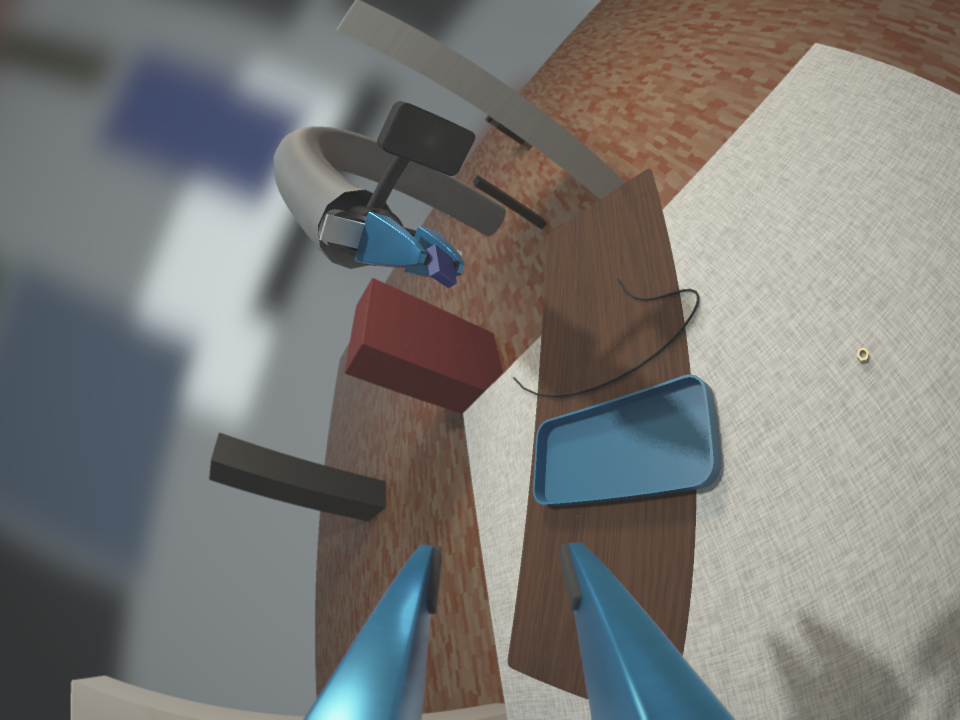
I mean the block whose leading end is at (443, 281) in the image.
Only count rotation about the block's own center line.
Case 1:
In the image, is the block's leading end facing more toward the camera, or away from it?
toward
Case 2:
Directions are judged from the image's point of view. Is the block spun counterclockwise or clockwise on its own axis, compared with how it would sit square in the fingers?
clockwise
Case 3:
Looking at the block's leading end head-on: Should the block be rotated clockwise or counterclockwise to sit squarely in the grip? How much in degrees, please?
22.5 degrees counterclockwise
